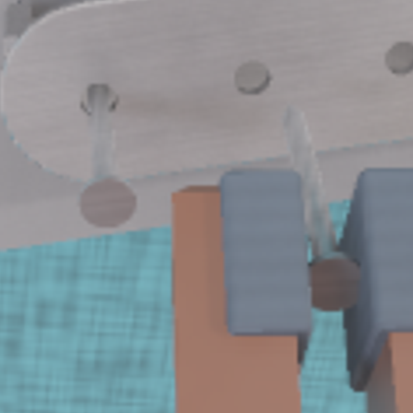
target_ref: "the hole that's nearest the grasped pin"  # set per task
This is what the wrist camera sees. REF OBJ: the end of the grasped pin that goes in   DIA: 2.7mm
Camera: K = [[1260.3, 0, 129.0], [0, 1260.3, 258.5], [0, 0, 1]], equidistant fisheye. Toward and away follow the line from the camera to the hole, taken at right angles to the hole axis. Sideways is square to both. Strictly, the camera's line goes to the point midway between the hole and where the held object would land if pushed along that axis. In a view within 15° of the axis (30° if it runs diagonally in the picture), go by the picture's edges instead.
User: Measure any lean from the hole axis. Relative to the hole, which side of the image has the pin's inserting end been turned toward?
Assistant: Right

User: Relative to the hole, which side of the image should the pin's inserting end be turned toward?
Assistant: Left

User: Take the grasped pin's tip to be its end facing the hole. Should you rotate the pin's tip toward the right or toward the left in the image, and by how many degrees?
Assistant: Toward the left, 3.4°

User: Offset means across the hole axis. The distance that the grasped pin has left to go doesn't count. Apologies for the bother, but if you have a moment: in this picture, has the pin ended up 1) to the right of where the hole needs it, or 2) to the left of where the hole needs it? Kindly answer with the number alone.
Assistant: 1

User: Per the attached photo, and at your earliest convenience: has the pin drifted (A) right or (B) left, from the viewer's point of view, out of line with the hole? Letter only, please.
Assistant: A

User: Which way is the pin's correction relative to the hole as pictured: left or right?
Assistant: Left
